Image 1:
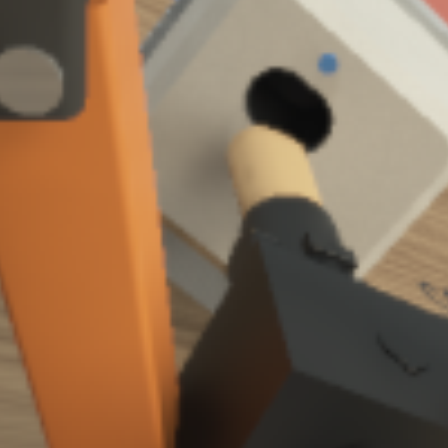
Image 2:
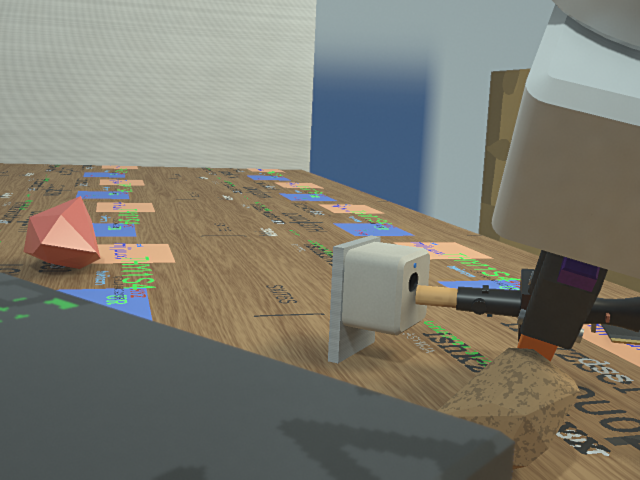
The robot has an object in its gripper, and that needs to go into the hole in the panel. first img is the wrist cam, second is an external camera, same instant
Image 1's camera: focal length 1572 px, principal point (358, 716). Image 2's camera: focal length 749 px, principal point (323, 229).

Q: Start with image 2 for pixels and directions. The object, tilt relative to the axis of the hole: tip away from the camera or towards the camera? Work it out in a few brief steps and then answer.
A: If it were straight, the object would be seen about 70° from end-on
It's seen about 85° from end-on
Its rear end leans 85 - 70 = 15° away from the camera, so its tip points towards the camera
=> Towards
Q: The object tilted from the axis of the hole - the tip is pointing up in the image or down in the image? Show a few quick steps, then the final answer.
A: Tip at (416, 294)
50 mm back along its center line: (554, 306)
If it were straight, that would be at (551, 316)
The difference has a component of 10.3 px up in the image
At about 2.81 px/mm, that's 10.3 / 2.81 = 3.7 mm
Its rear end leans asin(3.7 / 50) = 4° that way, so its tip points down in the image
=> Down
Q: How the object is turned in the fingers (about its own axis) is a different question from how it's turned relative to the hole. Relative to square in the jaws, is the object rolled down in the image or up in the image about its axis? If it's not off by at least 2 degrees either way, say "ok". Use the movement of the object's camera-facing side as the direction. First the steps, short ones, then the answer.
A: Across its tip, its midline runs from (416, 301) to (417, 287)
Square in the fingers, that would run from (417, 299) to (416, 289)
So it's rolled about 31° up in the image
=> Up
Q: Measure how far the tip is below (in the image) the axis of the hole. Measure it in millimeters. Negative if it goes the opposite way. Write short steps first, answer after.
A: Tip at (416, 294), hole at (413, 282)
Gap along the axis ≈ 1.3 mm
Pushed straight in, it lands at (413, 294)
Its miss has a component of 11.8 px down in the image
Scale that way ≈ 2.65 px/mm
Offset = 11.8 / 2.65 = 4.5 mm
=> 4.5
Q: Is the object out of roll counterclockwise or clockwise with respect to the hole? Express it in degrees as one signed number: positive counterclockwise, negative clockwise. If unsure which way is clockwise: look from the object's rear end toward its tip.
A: 10
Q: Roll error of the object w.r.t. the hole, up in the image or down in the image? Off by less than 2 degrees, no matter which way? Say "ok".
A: Down
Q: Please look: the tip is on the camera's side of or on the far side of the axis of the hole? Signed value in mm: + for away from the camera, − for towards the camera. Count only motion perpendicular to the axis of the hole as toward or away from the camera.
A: 2.2
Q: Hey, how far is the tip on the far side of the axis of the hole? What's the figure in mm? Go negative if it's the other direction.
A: 2.2
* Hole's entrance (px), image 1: (288, 112)
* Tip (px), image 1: (266, 157)
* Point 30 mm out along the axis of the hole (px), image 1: (269, 222)
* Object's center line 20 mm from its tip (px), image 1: (297, 262)
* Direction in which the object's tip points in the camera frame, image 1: [-0.19, -0.74, 0.65]
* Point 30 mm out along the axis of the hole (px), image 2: (491, 294)
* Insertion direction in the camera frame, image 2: [-0.88, -0.11, 0.47]
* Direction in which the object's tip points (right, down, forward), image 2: [-0.97, -0.07, 0.22]
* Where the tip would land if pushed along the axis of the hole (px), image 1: (267, 153)
